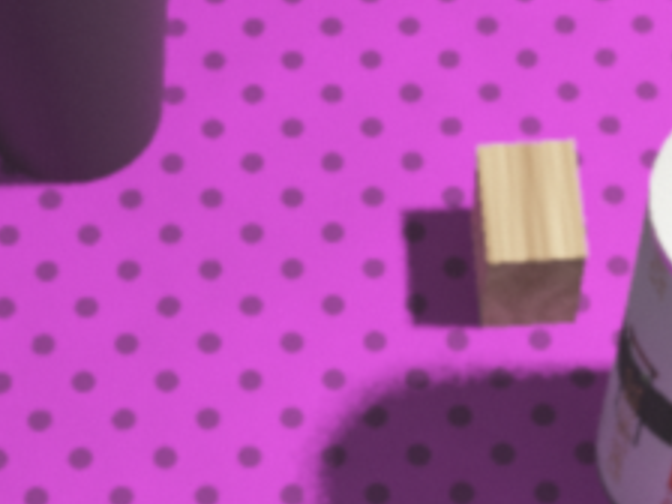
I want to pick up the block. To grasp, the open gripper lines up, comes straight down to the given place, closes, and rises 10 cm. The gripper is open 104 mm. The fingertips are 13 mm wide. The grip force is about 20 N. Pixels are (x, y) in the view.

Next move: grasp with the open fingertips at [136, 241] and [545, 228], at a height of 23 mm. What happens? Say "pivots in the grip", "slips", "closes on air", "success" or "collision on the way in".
collision on the way in
